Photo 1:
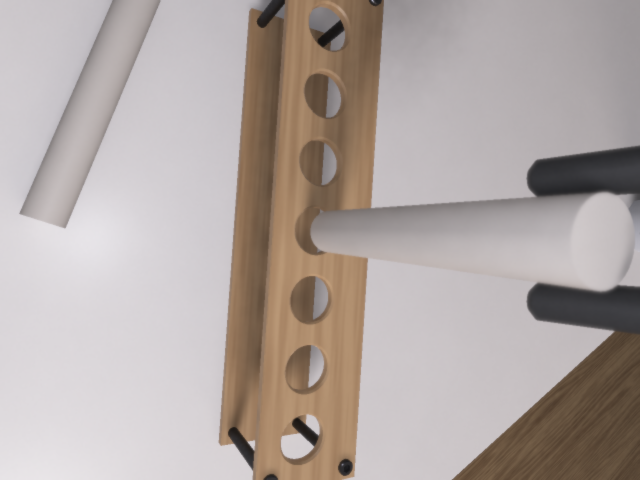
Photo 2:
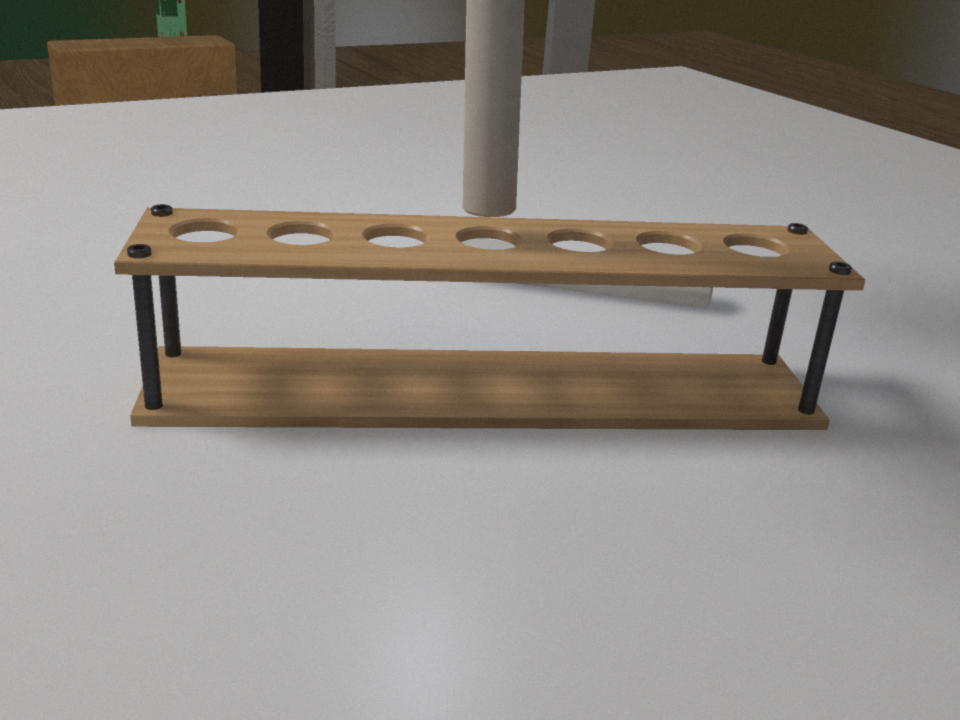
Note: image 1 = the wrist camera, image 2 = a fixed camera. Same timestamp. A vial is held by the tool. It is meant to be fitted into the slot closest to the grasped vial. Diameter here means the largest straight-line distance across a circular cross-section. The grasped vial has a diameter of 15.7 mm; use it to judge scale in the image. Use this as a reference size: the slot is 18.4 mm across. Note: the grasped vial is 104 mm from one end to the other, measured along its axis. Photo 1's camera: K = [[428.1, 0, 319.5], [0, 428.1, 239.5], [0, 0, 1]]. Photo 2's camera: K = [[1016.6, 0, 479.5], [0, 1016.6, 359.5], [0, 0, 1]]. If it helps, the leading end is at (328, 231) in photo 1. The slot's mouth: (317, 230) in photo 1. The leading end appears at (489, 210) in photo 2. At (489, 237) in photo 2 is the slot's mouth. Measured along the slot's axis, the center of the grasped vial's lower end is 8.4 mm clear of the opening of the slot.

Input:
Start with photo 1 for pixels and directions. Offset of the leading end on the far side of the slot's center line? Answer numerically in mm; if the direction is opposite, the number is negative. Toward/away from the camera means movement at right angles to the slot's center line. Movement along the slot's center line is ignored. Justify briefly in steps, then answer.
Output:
Photo 1: leading end at (328, 231), slot at (317, 230)
Photo 2: leading end at (489, 210), slot at (489, 237)
Let g be the gap along the axis, d the offset away from photo 1's camera, and s the offset downward in photo 1
s ≈ 0.6 mm
In photo 1 it looks 4.3 mm out along the axis: 0.47 g + 0.88 d = 4.3
In photo 2 it looks 7.7 mm out along the axis: 0.94 g - 0.33 d - 0.08 s = 7.7
Solving: g = 8.4 mm, d = 0.4 mm
Answer: 0.4

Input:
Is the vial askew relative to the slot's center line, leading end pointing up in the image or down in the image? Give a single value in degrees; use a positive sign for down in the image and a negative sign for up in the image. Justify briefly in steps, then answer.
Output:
Leading end at (328, 231)
50 mm back along its center line: (405, 234)
If it were straight, that would be at (417, 229)
The difference has a component of 4.2 px down in the image
At about 3.63 px/mm, that's 4.2 / 3.63 = 1.2 mm
Its back end leans asin(1.2 / 50) = 1° that way, so its leading end points up in the image
Answer: -1

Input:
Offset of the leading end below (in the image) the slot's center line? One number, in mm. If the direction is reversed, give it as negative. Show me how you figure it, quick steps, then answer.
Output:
Leading end at (328, 231), slot at (317, 230)
Gap along the axis ≈ 8.4 mm
Pushed straight in, it lands at (318, 231)
Its miss has a component of 1.5 px down in the image
Scale that way ≈ 2.52 px/mm
Offset = 1.5 / 2.52 = 0.6 mm
Answer: 0.6

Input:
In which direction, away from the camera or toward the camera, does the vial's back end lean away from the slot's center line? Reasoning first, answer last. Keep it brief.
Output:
If it were straight, the vial would be seen about 29° from end-on
It's seen about 25° from end-on
Its back end leans 29 - 25 = 4° toward the camera, so its leading end points away from the camera
Answer: Toward
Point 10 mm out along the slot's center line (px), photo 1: (329, 229)
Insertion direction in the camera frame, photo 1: [-0.47, -0.01, 0.88]
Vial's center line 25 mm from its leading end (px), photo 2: (491, 124)
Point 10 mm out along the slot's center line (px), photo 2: (491, 205)
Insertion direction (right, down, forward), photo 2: [-0.06, 0.89, 0.45]
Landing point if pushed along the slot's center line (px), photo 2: (487, 238)

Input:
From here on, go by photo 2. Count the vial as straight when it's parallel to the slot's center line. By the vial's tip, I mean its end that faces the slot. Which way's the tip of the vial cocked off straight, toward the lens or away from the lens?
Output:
Toward
